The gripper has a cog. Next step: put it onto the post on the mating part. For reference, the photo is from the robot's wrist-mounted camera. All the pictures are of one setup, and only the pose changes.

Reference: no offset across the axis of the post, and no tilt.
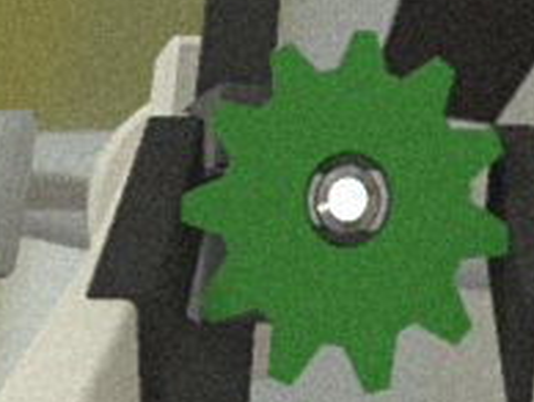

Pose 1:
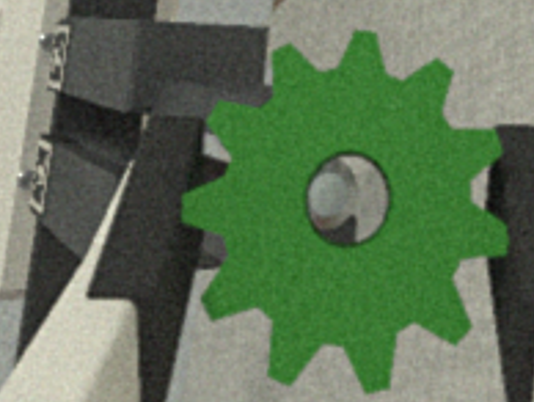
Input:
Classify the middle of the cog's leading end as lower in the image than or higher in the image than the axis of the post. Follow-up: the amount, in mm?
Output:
0 mm
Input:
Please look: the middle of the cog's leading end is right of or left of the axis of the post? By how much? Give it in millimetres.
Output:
2 mm right
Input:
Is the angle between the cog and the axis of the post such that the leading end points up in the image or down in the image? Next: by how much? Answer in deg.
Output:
9° down
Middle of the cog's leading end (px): [347, 198]
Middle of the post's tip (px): [328, 194]
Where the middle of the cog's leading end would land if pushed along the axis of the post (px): [338, 191]

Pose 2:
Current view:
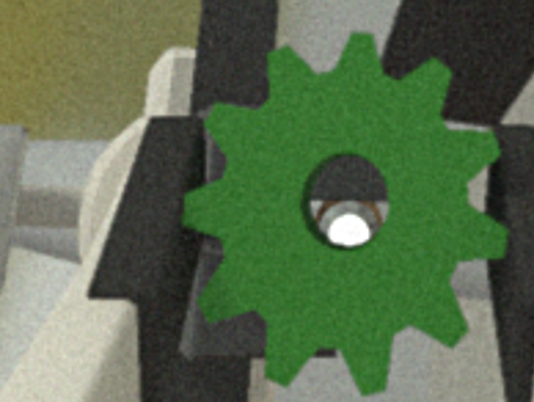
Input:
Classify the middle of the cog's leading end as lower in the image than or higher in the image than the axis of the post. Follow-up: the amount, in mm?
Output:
5 mm higher
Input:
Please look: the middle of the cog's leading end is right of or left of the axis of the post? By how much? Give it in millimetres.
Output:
0 mm
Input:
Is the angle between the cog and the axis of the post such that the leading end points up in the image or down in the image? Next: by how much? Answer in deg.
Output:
1° up
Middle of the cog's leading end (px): [350, 199]
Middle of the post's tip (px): [348, 237]
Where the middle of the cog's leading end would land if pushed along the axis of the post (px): [350, 199]
